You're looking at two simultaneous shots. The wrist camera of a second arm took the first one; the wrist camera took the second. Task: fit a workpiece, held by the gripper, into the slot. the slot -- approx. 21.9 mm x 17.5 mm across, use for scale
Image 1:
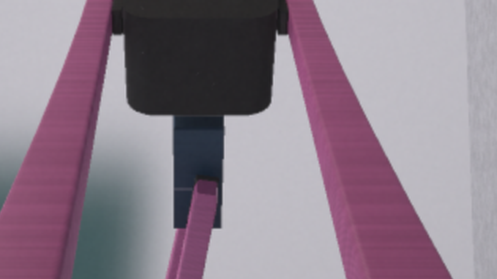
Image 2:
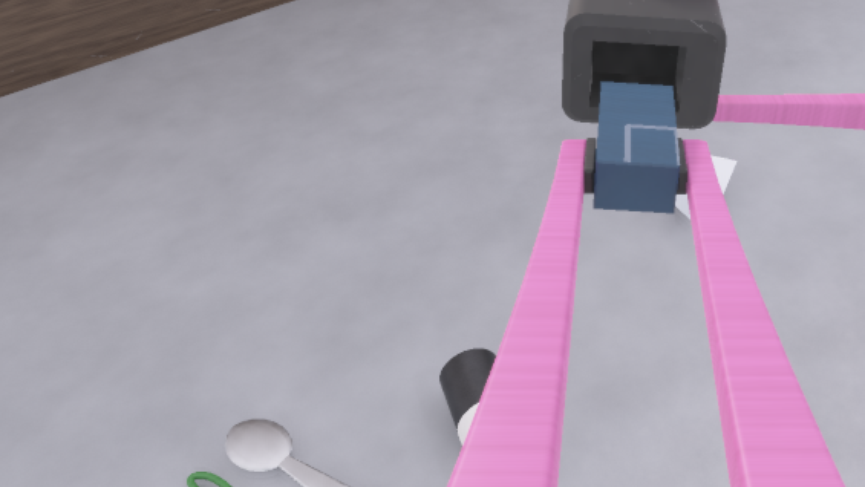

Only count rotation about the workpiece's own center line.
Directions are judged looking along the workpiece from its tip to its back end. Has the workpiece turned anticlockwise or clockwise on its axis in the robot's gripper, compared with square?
anticlockwise

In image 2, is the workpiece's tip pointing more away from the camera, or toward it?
away

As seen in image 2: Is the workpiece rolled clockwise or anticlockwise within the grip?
clockwise

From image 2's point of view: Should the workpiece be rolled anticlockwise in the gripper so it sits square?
yes

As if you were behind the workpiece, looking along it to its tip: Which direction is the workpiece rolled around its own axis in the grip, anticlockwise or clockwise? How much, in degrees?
clockwise, 4 degrees
